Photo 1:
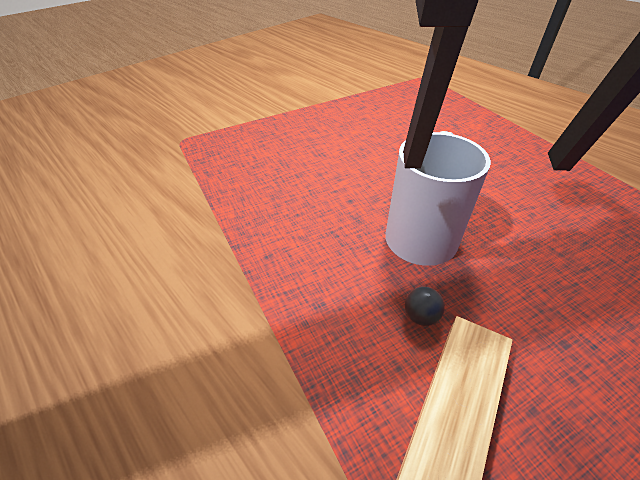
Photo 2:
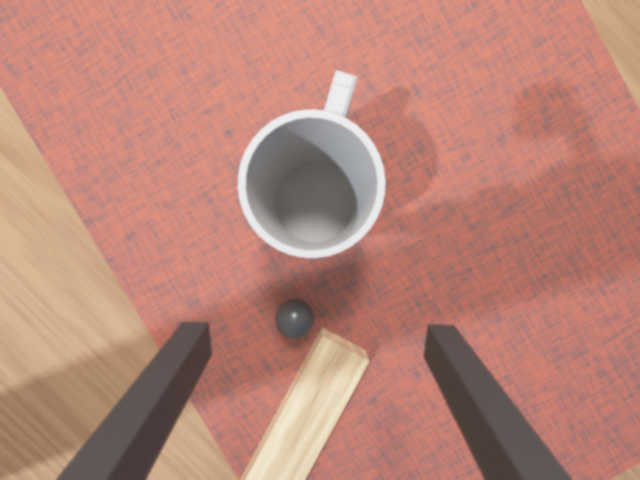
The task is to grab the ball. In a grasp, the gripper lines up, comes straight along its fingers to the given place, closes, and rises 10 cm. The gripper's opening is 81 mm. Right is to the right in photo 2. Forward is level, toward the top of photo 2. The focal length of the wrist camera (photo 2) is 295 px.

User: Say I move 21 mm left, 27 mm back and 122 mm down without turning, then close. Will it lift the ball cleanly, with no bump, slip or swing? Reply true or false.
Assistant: true

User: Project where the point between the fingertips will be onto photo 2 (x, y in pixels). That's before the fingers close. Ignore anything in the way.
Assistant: (293, 315)

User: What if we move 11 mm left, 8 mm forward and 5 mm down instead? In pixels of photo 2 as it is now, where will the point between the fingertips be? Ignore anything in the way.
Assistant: (289, 312)

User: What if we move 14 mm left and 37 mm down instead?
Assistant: (291, 310)

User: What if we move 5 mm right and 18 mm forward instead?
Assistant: (331, 290)

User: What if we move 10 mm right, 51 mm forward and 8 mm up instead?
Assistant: (347, 201)

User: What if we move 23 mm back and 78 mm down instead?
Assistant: (318, 327)

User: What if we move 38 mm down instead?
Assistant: (318, 309)

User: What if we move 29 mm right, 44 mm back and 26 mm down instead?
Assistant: (379, 408)

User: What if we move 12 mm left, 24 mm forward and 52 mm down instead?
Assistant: (296, 260)
